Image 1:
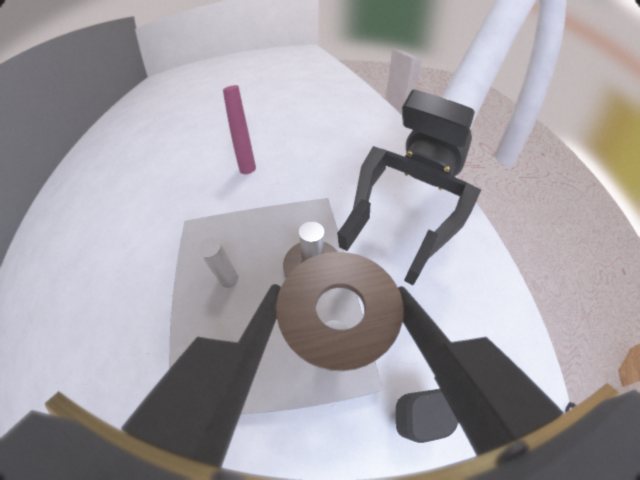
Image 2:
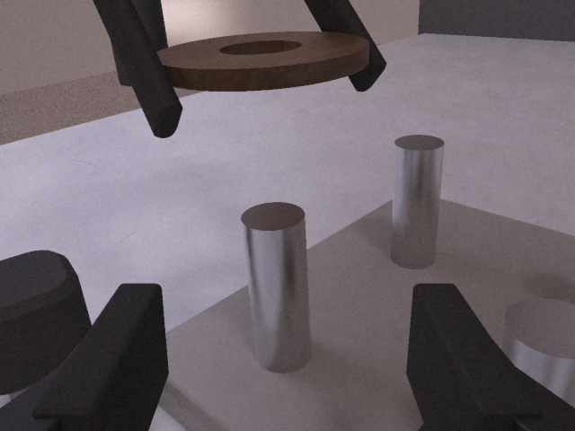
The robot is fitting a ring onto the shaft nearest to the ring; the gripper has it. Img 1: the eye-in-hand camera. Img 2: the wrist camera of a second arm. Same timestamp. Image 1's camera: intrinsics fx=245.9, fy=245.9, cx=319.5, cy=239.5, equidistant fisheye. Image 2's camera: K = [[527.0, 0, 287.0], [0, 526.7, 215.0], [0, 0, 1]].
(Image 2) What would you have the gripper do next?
It's lined up and straight, so slide it straight on.
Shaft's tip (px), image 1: x=334, y=335
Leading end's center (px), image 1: x=340, y=309
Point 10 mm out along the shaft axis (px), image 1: x=335, y=330
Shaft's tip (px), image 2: x=272, y=215
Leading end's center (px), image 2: x=262, y=66
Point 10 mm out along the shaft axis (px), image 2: x=270, y=182
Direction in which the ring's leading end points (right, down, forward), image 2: [0.06, 0.89, 0.45]
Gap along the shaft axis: 41.2 mm
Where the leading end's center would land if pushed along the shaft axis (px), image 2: x=273, y=216
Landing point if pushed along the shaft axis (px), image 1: x=334, y=334
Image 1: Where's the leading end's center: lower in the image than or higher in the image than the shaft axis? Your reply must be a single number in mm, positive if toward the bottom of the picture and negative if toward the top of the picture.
-0.5
